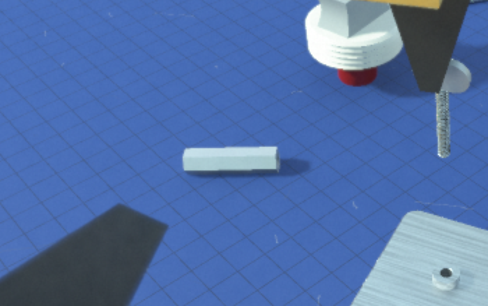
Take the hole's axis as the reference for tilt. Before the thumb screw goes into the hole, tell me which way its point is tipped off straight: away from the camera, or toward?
Away
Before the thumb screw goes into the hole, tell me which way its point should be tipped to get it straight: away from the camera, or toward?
Toward
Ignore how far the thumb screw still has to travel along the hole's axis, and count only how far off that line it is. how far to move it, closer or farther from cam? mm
closer, 4 mm
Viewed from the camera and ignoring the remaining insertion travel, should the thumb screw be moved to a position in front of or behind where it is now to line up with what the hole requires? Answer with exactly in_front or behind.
in_front
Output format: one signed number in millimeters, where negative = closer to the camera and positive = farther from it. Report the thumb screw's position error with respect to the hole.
4
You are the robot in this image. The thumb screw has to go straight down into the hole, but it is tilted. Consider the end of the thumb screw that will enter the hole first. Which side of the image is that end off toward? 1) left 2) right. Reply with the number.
2
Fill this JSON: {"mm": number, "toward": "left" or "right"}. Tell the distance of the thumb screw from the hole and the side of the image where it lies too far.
{"mm": 3, "toward": "left"}
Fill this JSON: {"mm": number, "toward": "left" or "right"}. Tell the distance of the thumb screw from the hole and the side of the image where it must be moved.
{"mm": 3, "toward": "right"}
